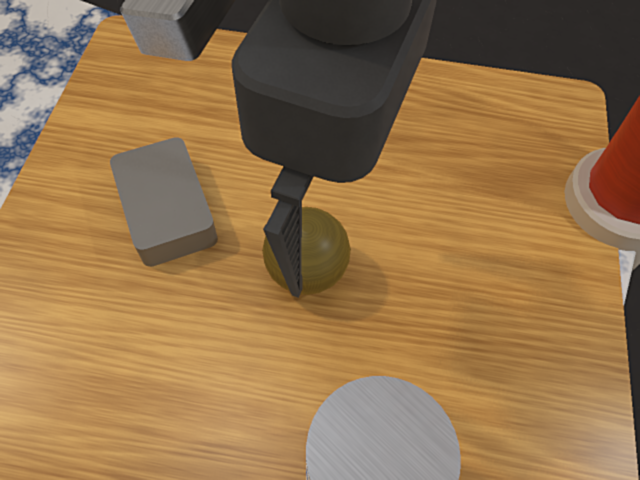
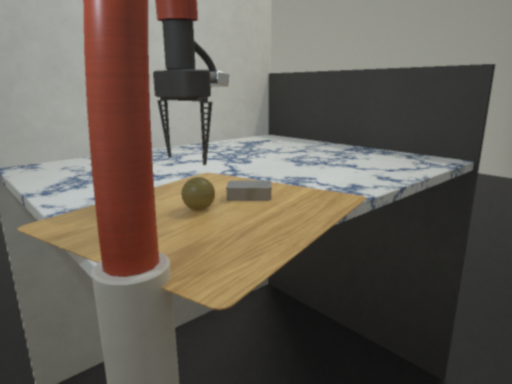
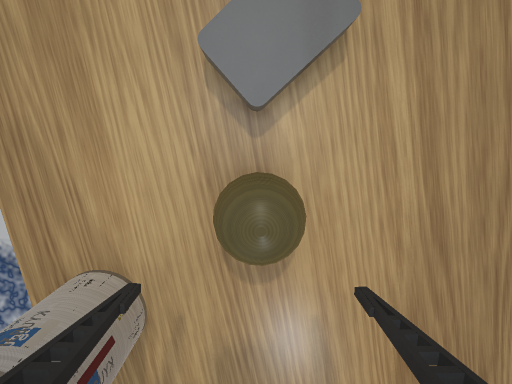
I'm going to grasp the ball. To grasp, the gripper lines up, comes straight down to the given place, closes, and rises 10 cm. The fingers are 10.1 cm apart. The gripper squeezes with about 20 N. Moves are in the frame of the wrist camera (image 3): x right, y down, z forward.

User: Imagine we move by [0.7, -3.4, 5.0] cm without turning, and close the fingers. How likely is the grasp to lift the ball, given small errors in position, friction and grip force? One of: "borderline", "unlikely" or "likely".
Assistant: borderline

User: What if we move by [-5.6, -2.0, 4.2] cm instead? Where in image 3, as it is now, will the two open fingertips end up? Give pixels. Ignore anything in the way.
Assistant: [78, 233] and [241, 236]

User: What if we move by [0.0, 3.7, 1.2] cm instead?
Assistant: [151, 352] and [346, 354]

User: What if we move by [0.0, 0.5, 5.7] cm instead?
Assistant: [175, 267] and [325, 269]

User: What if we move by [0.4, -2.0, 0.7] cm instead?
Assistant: [154, 242] and [357, 246]
